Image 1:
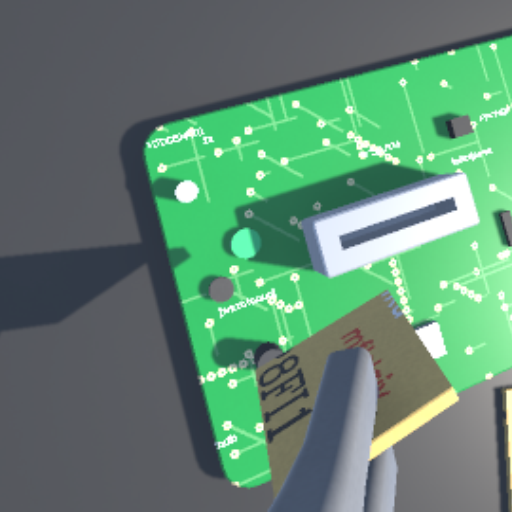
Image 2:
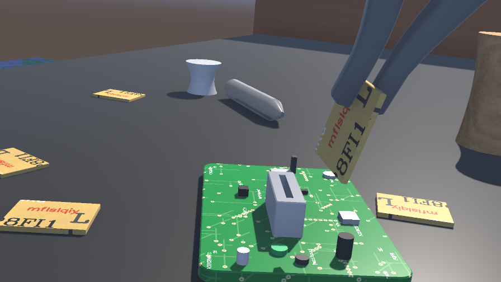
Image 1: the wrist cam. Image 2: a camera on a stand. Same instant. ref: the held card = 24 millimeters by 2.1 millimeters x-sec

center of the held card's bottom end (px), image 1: (325, 333)
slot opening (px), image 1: (400, 222)
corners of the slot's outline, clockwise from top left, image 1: (338, 236), (453, 196), (457, 209), (342, 250)
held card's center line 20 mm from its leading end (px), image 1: (350, 398)
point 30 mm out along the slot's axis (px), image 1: (455, 227)
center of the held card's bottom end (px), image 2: (329, 167)
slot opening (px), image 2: (285, 185)
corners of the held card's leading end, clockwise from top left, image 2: (314, 151), (319, 152), (346, 184), (341, 183)
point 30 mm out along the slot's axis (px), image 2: (293, 110)
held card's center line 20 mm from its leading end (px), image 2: (352, 114)
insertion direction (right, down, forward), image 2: [-0.08, 0.96, 0.28]
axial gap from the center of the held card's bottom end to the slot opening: 15.8 mm
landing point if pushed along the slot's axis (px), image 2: (324, 209)
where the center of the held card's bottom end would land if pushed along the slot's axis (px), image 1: (309, 318)
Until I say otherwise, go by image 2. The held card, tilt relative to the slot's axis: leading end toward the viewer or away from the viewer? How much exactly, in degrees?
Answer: 2° away
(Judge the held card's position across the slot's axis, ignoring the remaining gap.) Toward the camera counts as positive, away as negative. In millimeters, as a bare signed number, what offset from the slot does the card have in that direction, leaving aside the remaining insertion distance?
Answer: 19.0
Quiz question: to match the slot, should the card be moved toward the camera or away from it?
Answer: Away from it
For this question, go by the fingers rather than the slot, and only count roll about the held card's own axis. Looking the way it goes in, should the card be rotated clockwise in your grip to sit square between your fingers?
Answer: Yes
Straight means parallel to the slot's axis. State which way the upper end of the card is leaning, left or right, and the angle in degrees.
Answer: Right, 15 degrees
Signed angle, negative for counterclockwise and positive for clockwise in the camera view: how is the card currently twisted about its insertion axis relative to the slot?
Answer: -13°
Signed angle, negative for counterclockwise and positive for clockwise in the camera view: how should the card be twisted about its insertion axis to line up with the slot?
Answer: 13°
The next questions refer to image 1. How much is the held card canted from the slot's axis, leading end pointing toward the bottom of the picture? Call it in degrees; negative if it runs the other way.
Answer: -15
